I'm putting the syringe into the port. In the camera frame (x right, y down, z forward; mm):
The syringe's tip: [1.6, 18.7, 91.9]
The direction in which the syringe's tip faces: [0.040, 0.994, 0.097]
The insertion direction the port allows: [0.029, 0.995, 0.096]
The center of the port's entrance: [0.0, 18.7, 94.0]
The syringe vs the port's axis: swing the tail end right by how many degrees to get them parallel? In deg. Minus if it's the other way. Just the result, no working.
0.6

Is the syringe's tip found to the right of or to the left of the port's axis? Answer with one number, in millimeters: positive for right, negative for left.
1.6

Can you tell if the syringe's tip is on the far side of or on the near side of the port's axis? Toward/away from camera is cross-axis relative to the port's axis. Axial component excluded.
near side
